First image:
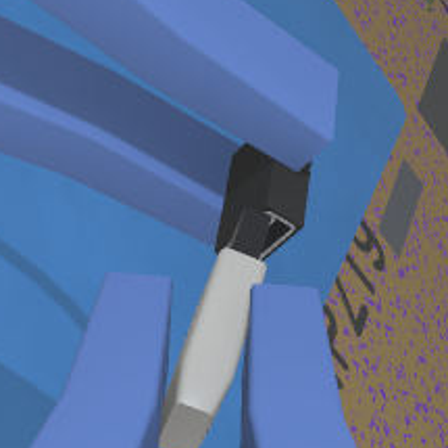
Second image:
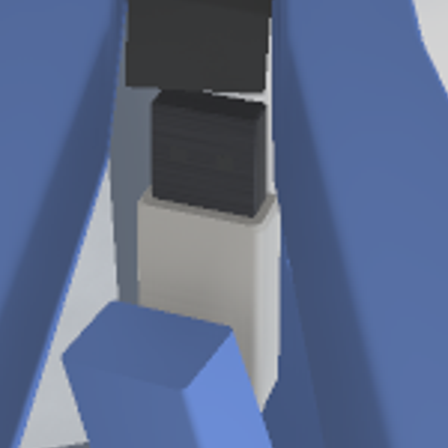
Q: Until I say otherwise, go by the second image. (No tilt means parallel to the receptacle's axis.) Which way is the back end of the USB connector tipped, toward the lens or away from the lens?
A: Toward the lens
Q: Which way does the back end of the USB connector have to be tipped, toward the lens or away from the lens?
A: Away from the lens
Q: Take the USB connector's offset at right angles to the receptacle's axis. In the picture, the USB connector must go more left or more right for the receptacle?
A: More left
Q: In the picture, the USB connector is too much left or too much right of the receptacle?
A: Too much right
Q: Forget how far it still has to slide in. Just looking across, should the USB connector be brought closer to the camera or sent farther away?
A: farther away
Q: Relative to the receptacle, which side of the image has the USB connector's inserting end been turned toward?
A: Left
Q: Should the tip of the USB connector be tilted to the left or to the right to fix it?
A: The tip should be tilted to the right.
